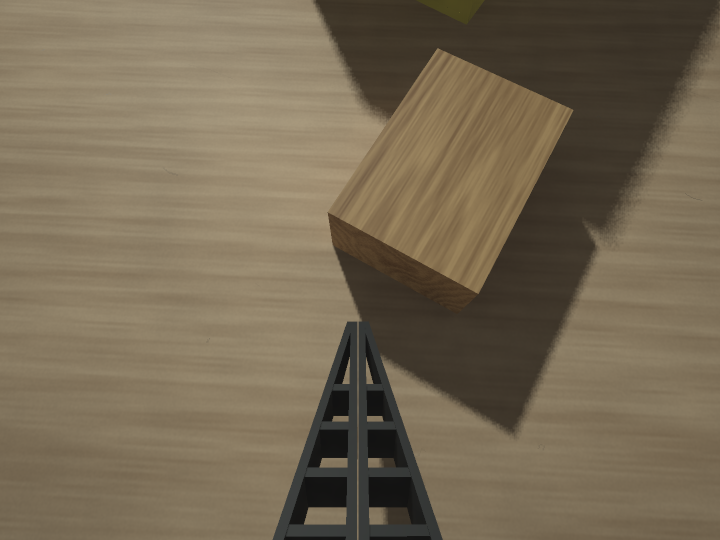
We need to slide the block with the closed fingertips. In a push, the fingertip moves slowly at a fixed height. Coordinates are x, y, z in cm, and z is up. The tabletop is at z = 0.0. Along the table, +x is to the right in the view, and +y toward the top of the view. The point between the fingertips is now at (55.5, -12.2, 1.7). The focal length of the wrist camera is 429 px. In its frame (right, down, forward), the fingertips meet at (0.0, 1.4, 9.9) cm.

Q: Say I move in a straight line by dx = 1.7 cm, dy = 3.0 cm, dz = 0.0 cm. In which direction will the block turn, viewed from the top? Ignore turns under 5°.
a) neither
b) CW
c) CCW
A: a
